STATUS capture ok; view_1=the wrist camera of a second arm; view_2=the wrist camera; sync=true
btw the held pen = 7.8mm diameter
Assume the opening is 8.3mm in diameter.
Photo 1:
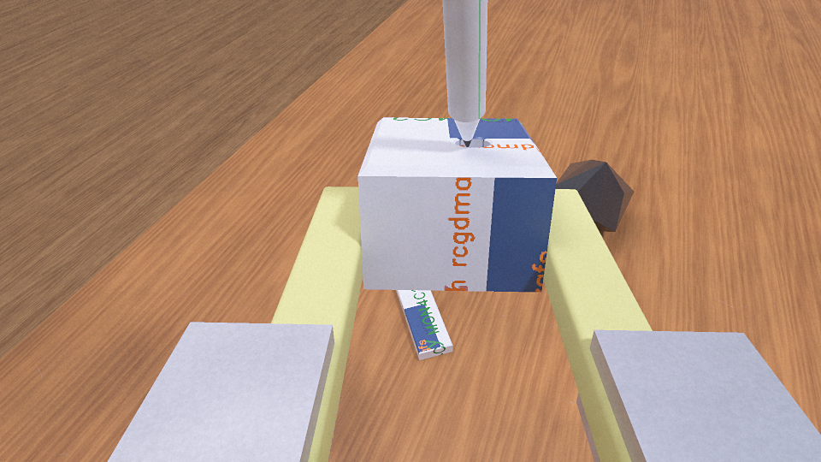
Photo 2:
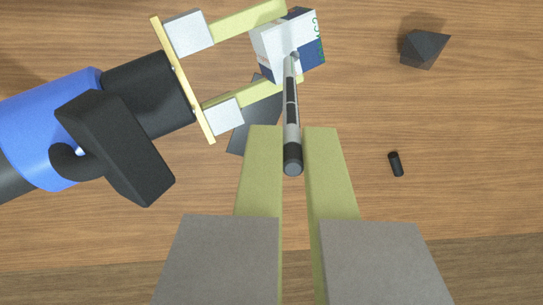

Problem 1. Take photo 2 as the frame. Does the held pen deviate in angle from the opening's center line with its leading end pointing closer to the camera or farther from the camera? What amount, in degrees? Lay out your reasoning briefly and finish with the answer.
Leading end at [288, 57]
50 mm back along its center line: [289, 80]
If it were straight, that would be at [326, 74]
The difference has a component of 26.0 px closer to the camera
At about 1.41 px/mm, that's 26.0 / 1.41 = 18.4 mm
Its rear end leans asin(18.4 / 50) = 22° that way, so its leading end points farther from the camera
So: farther, 22°
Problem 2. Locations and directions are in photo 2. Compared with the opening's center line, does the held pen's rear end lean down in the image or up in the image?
down
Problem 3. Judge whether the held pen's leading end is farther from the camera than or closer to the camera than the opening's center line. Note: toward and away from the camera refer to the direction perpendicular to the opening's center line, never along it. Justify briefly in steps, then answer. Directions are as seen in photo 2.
Photo 2: leading end at [288, 57], opening at [294, 56]
Photo 1: leading end at [467, 145], opening at [472, 141]
Let g be the gap along the axis, d the offset away from photo 2's camera, and s the offset downward in photo 2
s ≈ 2.2 mm
In photo 2 it looks -3.8 mm out along the axis: 0.51 g + 0.86 d - 0.01 s = -3.8
In photo 1 it looks -0.9 mm out along the axis: 0.96 g + 0.22 d - 0.17 s = -0.9
Solving: g = 0.5 mm, d = -4.7 mm
So: closer
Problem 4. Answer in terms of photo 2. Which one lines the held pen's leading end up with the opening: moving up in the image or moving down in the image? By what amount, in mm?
up, 2.2 mm
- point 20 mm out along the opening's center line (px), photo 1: [477, 51]
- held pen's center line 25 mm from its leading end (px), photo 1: [465, 45]
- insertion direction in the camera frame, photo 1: [0.00, 0.90, 0.44]
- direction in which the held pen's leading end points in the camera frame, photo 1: [0.10, 0.62, 0.78]
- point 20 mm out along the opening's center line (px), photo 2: [308, 62]
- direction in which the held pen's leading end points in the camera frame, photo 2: [0.03, -0.52, 0.85]
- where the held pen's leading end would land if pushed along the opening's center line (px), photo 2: [288, 57]
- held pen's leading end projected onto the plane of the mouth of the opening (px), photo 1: [467, 148]
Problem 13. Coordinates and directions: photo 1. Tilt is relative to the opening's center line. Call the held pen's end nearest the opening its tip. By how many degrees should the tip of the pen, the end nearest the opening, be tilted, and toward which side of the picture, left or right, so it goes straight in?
3° to the left
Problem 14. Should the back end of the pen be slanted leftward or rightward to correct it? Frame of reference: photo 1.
It should be slanted rightward.
